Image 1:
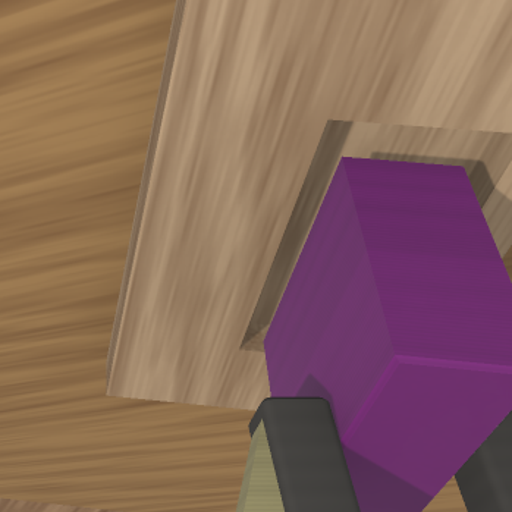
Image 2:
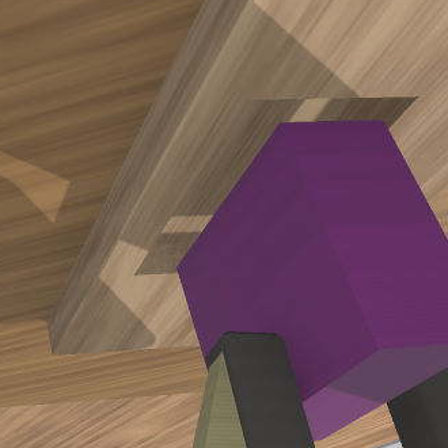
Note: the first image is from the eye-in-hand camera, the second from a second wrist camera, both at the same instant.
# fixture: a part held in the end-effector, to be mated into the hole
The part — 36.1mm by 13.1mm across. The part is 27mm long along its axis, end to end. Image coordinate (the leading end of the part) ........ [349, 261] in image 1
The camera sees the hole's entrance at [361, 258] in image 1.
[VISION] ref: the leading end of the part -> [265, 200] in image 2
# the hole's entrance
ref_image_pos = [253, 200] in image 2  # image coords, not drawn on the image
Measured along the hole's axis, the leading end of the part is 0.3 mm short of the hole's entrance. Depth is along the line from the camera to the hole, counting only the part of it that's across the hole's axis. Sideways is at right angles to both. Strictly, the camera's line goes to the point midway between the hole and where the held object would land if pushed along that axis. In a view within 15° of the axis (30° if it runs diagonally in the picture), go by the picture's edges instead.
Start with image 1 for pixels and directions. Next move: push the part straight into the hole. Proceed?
Yes. It's lined up and straight, so push it straight in.
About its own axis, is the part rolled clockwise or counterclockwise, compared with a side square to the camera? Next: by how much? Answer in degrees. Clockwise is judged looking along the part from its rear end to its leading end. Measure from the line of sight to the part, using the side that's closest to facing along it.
Clockwise, 25 degrees
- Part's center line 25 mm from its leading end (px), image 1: [394, 443]
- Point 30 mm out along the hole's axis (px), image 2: [339, 428]
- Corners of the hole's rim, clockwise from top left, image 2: [246, 100], [418, 96], [258, 268], [133, 275]
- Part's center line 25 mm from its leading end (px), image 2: [338, 384]
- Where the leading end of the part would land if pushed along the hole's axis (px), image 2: [264, 198]
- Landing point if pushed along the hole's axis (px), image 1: [349, 259]
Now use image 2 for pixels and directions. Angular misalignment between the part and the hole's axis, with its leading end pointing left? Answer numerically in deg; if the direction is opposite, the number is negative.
+1
